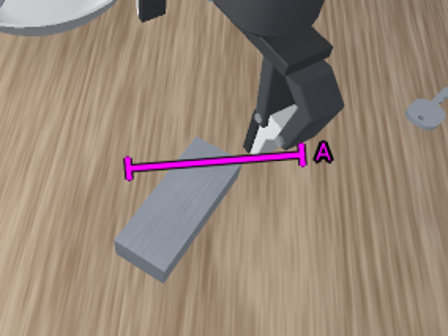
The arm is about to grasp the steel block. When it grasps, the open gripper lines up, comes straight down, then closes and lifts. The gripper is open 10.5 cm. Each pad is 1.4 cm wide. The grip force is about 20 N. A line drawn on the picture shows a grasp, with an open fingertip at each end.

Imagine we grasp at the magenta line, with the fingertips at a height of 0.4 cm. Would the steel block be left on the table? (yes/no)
yes
